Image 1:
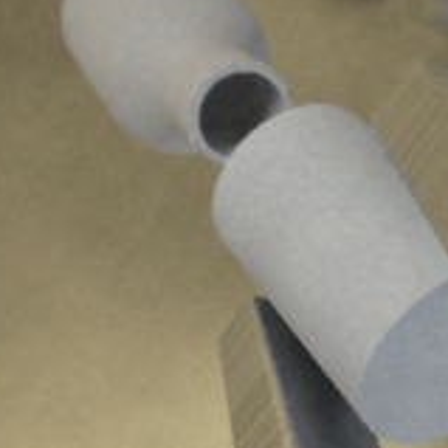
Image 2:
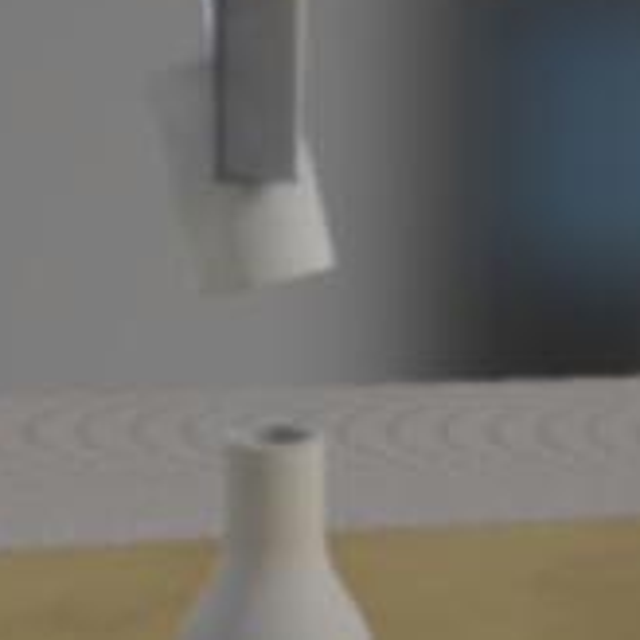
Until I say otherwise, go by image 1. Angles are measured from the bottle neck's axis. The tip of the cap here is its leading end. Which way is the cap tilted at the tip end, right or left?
Left
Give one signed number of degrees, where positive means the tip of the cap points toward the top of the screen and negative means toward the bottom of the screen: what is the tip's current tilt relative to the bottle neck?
11.1
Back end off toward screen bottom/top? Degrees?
Toward screen bottom, 11.1°
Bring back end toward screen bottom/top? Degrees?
Toward screen top, 11.1°
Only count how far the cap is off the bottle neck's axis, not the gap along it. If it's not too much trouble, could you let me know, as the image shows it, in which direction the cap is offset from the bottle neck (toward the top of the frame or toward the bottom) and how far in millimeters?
Toward the bottom of the frame, 3.0 mm
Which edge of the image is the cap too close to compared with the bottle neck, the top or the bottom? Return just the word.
bottom
